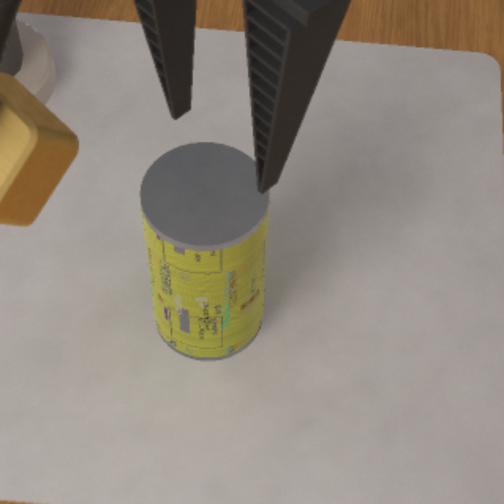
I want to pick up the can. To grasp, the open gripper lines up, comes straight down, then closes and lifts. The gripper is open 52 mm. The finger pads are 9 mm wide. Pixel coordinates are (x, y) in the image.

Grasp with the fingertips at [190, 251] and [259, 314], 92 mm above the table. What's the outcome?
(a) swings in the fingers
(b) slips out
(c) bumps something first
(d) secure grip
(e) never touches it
c
